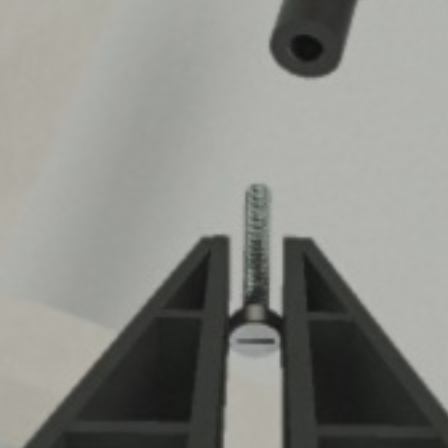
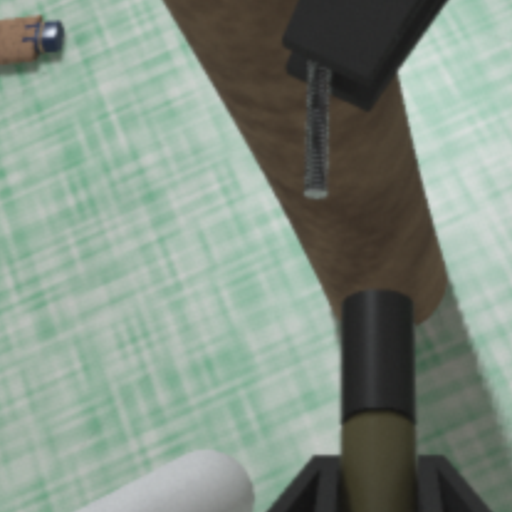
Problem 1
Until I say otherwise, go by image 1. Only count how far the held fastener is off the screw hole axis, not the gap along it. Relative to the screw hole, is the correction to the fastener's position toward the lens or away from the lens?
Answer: Toward the lens
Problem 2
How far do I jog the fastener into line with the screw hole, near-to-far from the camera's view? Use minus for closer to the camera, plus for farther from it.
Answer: -7.8 mm
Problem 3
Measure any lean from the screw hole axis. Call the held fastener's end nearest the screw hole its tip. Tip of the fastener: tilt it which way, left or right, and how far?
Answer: 11° to the right
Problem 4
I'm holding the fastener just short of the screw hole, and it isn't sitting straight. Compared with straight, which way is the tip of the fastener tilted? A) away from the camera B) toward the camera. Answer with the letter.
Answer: A
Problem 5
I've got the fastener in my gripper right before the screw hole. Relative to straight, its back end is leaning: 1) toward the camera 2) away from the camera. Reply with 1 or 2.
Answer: 1
